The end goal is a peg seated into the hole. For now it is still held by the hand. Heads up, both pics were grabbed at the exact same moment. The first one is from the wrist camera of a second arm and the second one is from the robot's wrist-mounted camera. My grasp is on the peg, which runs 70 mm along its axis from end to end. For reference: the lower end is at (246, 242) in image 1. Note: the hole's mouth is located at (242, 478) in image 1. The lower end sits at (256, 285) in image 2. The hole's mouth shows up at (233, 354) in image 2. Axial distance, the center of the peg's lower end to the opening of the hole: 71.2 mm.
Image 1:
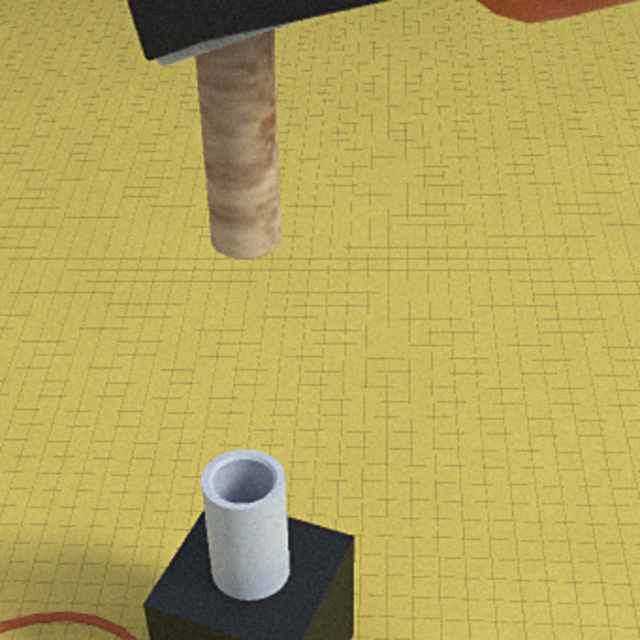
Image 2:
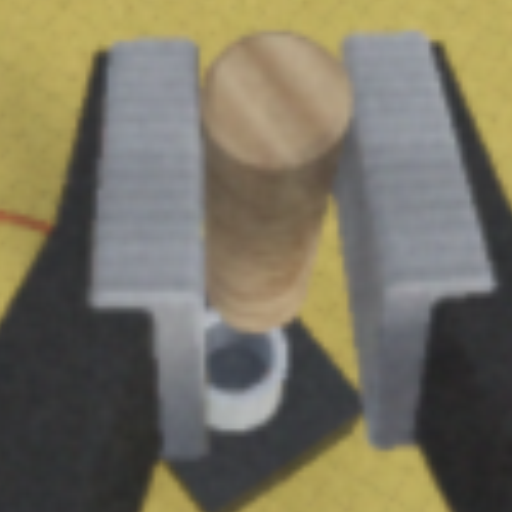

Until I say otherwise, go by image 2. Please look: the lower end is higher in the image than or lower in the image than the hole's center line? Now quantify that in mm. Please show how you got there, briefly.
Lower end at (256, 285), hole at (233, 354)
Gap along the axis ≈ 71.2 mm
Pushed straight in, it lands at (249, 378)
Its miss has a component of 24.3 px toward the bottom of the picture
Scale that way ≈ 4.87 px/mm
Offset = 24.3 / 4.87 = 5.0 mm
Final answer: lower, 5.0 mm
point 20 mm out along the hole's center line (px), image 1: (237, 419)
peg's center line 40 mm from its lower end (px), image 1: (235, 55)
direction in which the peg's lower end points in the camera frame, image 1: [0.07, 0.73, 0.68]
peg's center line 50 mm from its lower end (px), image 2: (269, 165)
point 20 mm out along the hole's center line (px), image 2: (233, 331)
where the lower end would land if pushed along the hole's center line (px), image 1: (263, 486)
